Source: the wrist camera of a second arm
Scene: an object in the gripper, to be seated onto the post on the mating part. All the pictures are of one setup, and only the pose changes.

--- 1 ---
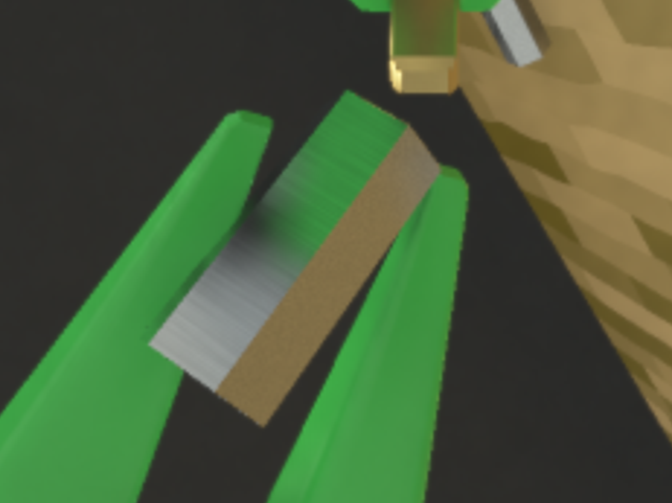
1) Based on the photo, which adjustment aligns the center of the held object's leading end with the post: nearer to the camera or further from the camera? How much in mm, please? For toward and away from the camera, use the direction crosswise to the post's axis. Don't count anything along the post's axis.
Nearer, 3 mm
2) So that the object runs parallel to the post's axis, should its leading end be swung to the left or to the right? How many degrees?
Left, 32°
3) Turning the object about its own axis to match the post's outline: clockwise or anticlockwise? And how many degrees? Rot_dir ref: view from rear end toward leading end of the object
Clockwise, 1°
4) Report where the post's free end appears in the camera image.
x=424, y=82

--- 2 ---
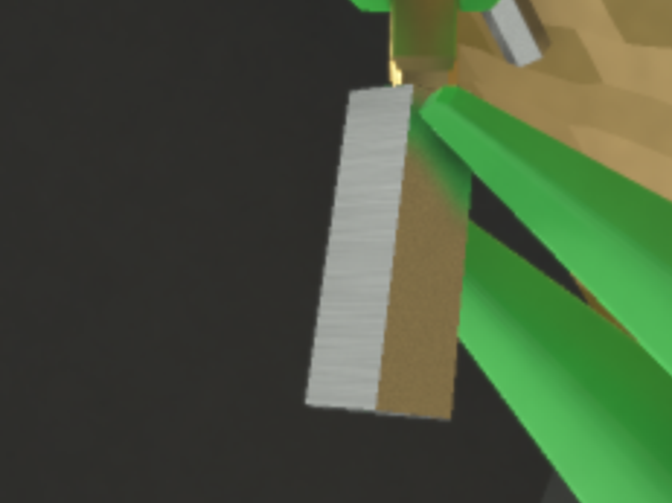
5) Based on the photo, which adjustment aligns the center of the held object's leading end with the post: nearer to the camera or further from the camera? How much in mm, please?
Further, 1 mm
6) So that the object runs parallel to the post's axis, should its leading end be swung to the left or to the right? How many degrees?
Left, 5°
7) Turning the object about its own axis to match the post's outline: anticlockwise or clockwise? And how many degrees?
Clockwise, 29°
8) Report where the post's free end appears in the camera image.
x=424, y=82

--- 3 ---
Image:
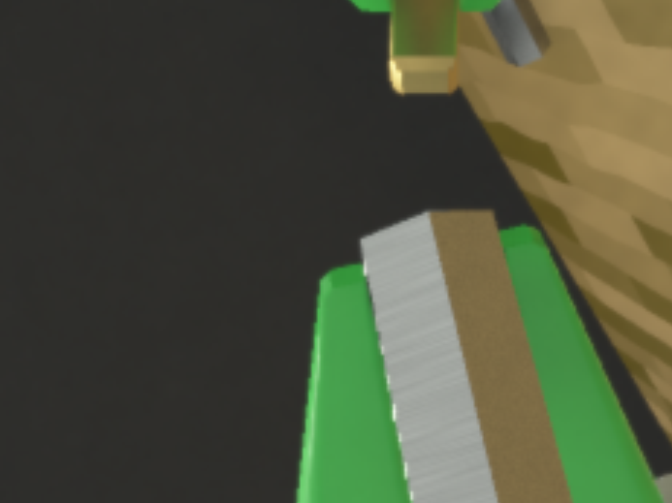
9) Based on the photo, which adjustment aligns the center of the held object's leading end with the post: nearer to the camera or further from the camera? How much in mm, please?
Nearer, 2 mm
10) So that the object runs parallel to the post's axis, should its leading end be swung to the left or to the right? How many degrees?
Right, 13°
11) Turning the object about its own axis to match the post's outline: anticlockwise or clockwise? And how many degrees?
Clockwise, 28°
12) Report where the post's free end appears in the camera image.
x=424, y=82
